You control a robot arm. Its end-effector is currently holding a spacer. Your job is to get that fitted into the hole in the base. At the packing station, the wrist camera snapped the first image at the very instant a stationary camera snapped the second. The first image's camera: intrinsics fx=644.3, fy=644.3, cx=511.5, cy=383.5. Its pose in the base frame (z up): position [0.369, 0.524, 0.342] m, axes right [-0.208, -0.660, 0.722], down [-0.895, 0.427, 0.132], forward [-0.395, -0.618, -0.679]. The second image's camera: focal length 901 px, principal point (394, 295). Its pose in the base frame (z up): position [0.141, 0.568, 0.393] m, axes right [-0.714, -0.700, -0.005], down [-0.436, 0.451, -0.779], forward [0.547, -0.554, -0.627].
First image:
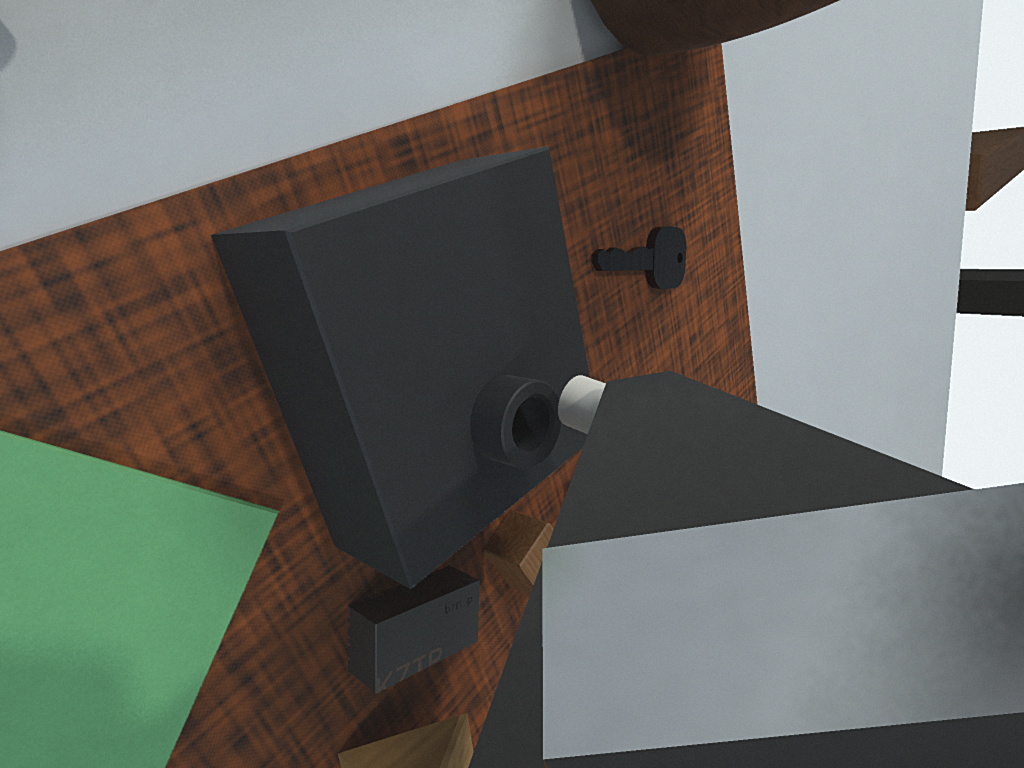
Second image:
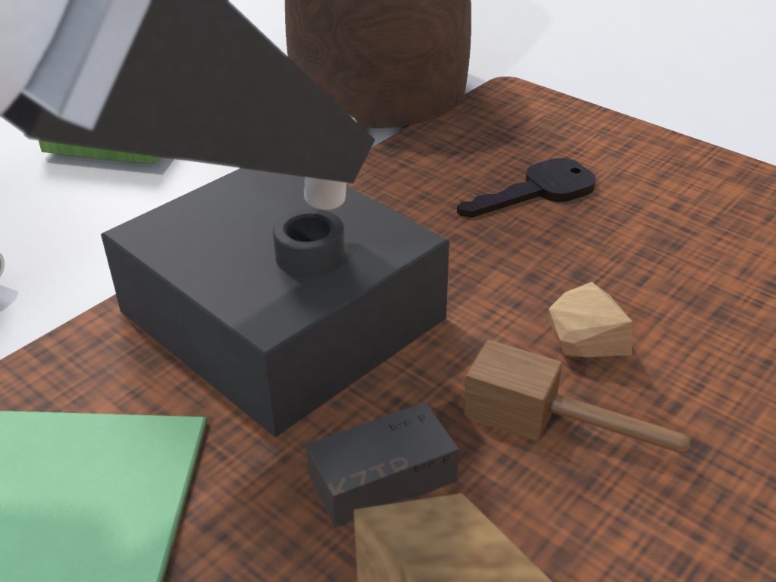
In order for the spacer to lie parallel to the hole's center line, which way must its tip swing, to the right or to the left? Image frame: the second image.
Right

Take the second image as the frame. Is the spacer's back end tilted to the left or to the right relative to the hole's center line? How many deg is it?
Right, 6 degrees

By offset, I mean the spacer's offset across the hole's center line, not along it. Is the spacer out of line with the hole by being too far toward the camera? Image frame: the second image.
No

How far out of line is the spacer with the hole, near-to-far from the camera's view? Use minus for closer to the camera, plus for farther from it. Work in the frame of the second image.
+7.6 mm

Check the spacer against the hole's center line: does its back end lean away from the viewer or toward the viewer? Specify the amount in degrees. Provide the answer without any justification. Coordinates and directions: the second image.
Toward, 8 degrees

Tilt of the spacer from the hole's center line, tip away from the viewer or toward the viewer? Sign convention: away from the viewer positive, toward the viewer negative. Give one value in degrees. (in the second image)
8

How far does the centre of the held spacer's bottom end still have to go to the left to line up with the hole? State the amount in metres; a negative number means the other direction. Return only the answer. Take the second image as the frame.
0.0052

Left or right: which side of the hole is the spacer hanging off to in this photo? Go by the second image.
right
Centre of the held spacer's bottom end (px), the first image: (574, 400)
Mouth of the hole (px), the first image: (534, 425)
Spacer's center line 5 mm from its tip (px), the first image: (592, 407)
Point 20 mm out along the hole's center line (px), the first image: (609, 442)
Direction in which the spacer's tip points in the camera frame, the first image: [-0.74, -0.29, 0.61]
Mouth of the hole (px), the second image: (308, 227)
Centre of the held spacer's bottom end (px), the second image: (324, 196)
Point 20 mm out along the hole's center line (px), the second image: (303, 164)
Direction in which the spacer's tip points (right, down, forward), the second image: [-0.11, 0.69, 0.72]
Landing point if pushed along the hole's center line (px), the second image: (325, 211)
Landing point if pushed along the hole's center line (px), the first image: (556, 397)
